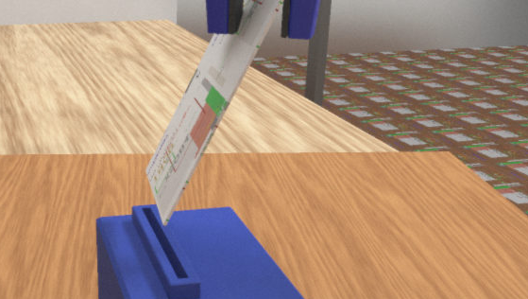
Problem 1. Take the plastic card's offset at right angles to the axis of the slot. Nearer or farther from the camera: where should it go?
nearer

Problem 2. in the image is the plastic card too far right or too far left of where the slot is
too far left

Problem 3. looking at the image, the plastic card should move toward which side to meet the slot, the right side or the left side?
the right side

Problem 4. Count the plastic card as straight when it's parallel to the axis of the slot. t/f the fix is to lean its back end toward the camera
true

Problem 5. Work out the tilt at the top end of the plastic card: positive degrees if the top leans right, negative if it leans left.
+26°

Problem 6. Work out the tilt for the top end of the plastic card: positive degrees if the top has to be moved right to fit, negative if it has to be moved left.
-26°
